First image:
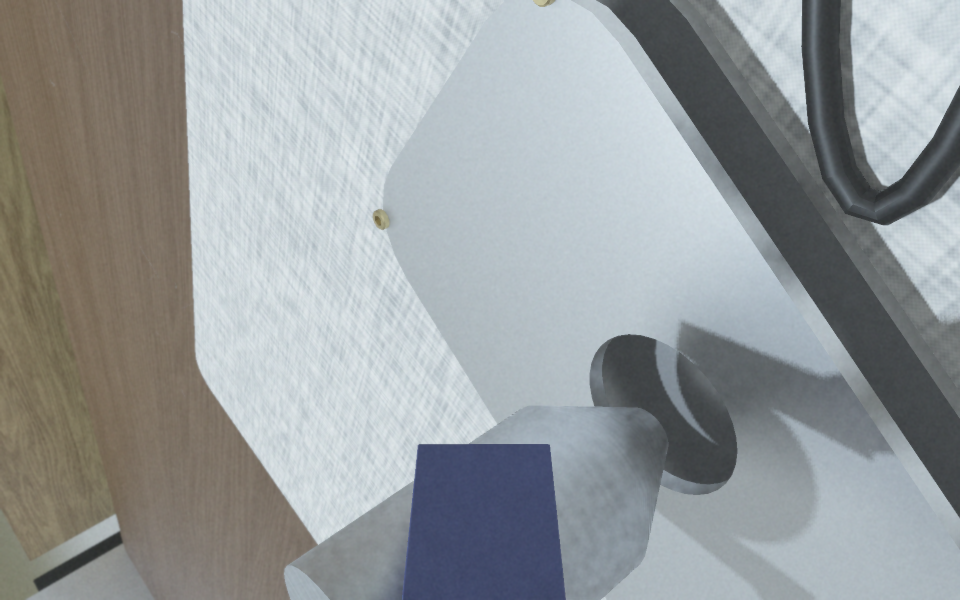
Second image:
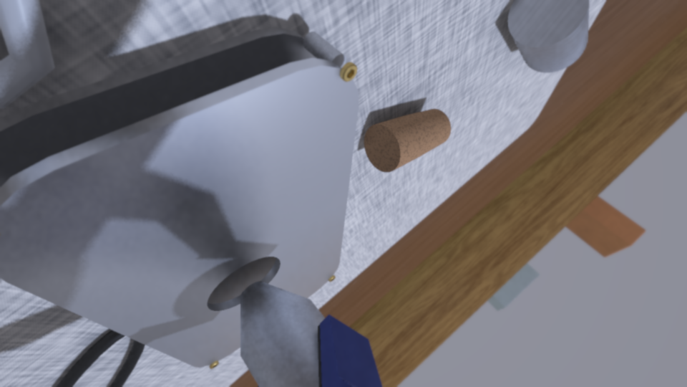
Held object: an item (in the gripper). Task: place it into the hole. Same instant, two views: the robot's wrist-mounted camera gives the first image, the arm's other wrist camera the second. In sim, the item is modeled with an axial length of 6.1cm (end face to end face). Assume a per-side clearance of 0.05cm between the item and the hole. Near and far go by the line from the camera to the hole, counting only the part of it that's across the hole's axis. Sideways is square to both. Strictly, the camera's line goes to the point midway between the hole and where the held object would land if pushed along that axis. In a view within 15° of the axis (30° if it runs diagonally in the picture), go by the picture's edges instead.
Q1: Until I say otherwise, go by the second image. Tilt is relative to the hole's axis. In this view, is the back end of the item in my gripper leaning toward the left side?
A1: No
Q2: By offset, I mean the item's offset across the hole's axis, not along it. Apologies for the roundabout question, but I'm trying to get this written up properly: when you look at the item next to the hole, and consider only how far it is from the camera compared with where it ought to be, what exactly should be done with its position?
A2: Move it farther from the camera
